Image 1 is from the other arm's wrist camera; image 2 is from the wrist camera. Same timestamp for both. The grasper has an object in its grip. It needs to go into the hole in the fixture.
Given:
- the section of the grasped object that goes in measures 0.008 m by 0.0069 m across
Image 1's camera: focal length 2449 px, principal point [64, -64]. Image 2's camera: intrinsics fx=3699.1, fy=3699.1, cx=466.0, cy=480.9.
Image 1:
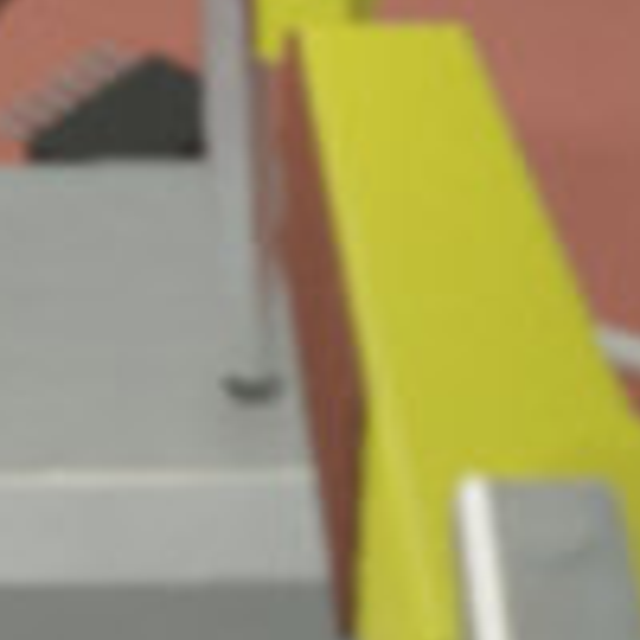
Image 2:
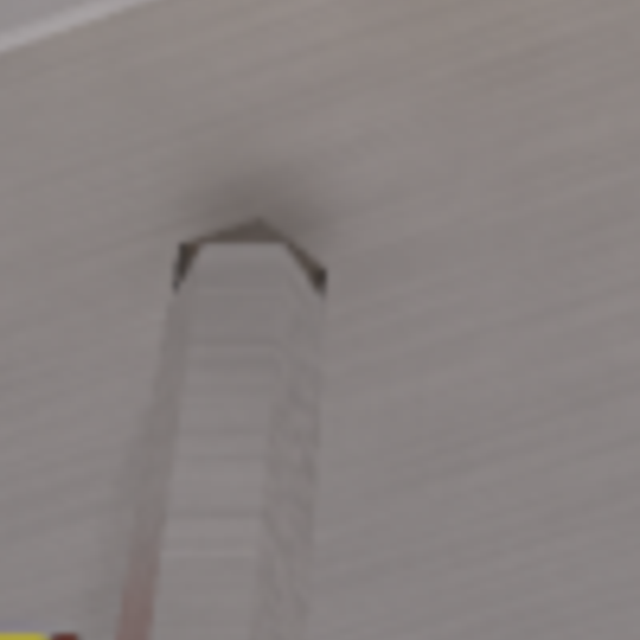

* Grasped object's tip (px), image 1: [249, 365]
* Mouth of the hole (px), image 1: [254, 383]
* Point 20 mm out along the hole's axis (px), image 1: [254, 243]
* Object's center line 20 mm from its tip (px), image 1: [243, 222]
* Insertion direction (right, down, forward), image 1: [0.04, 0.89, 0.45]
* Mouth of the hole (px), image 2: [247, 295]
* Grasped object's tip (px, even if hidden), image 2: [247, 302]
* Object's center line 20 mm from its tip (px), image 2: [227, 486]
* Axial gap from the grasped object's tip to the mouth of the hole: 0.0035 m
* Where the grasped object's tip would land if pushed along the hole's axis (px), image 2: [251, 273]
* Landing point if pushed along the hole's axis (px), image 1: [249, 389]
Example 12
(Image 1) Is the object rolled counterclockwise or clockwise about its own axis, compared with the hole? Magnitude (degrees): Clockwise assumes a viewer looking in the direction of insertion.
19 degrees clockwise
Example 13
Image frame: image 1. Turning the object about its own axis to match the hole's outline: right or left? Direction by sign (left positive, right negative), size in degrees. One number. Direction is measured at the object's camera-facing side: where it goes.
-19
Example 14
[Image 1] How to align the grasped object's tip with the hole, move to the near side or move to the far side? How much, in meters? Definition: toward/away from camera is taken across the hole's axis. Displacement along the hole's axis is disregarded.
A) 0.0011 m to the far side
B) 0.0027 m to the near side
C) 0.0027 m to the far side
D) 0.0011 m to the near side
A
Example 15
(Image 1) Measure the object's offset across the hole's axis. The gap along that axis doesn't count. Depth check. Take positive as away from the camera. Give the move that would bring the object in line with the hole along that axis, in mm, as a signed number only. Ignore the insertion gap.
+1.1
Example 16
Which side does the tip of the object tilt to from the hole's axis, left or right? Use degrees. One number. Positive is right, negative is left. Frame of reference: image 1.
2
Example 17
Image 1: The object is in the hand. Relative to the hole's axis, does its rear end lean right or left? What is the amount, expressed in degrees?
2 degrees left
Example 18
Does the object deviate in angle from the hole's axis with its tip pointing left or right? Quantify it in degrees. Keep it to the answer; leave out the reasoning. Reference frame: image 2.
1 degree left
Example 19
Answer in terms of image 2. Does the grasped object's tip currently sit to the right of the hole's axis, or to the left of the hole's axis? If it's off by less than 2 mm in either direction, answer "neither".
neither
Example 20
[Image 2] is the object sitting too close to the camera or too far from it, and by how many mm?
too close to the camera, 1.3 mm
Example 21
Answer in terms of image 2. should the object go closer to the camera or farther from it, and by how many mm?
farther from the camera, 1.3 mm
